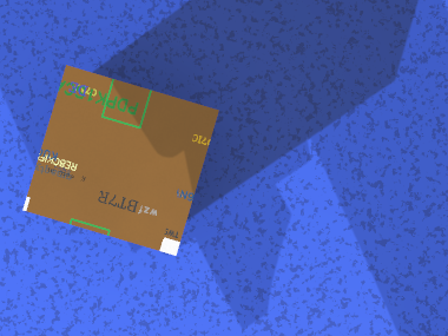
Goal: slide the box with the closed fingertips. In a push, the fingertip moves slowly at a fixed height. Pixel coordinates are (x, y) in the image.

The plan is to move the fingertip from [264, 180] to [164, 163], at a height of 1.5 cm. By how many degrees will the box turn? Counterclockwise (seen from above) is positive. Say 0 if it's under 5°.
0
